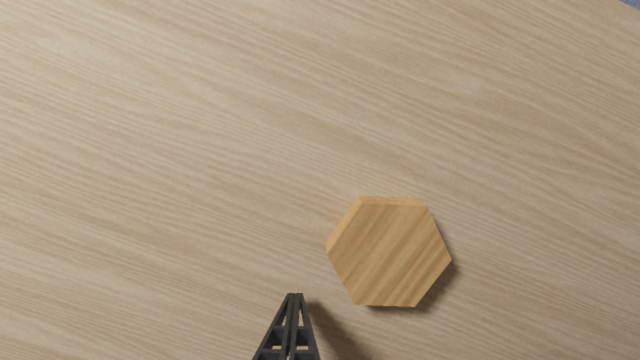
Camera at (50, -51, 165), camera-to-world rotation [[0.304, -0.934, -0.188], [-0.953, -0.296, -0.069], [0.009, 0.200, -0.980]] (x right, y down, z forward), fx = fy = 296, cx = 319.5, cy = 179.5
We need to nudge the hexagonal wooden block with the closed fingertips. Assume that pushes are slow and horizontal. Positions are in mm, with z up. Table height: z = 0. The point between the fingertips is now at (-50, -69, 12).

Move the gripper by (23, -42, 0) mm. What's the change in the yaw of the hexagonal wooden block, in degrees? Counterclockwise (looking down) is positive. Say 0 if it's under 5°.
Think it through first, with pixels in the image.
The push goes from (295, 297) to (377, 282).
In the image, it goes mostly right.
The center of mass is at (386, 250).
The push's line passes below the center of mass.
Pushing right, below the center of mass, turns it counterclockwise.
Answer: 22

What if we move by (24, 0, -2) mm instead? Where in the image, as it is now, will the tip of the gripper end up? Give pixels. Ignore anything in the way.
(307, 259)

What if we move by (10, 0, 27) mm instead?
(297, 313)

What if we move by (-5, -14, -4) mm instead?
(315, 306)

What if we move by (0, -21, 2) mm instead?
(330, 309)
